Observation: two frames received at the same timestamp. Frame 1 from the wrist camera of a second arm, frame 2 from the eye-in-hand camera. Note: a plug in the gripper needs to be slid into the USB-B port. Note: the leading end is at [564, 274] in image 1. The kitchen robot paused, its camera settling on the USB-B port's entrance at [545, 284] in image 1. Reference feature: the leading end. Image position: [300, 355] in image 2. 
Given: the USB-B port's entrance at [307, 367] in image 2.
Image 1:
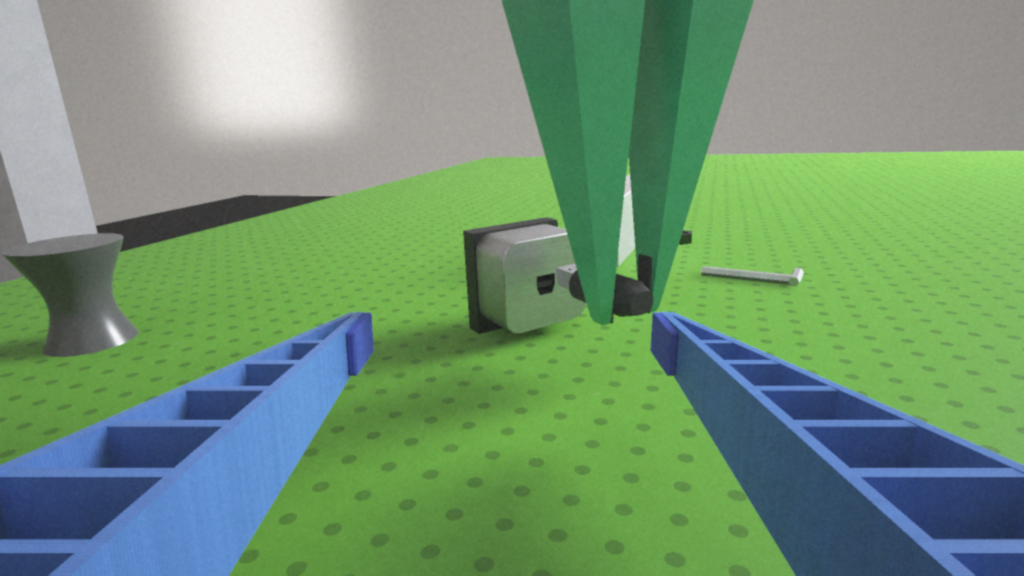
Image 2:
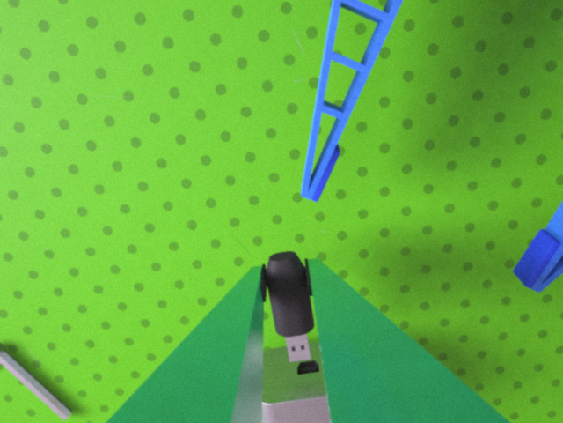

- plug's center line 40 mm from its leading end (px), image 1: [638, 302]
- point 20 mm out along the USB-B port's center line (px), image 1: [577, 296]
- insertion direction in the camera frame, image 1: [-0.53, -0.23, 0.81]
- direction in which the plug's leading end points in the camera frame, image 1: [-0.52, -0.24, 0.82]
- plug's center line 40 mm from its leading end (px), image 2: [283, 260]
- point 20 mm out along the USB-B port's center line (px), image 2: [299, 323]
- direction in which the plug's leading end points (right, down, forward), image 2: [0.16, 0.94, 0.31]
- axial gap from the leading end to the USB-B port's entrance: 9.8 mm
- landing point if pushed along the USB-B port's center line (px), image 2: [304, 376]
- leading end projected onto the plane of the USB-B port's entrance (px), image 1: [549, 269]

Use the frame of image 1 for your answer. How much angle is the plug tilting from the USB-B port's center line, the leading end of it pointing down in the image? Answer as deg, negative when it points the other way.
0

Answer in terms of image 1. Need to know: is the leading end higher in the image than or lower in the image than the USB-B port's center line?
higher

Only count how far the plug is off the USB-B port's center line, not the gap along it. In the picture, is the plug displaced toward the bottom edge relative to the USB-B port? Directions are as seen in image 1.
No

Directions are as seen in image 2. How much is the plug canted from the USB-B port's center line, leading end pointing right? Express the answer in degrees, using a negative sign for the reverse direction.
-1
